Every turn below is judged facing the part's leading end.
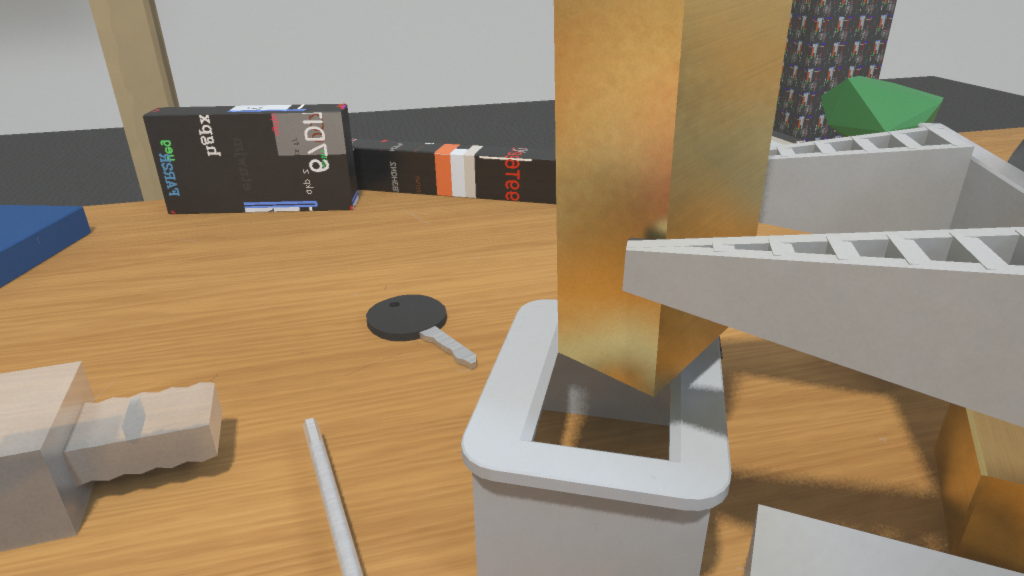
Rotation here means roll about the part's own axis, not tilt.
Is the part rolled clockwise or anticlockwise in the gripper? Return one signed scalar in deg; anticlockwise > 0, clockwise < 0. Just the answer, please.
29.7
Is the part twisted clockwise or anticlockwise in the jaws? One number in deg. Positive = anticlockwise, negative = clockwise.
29.7
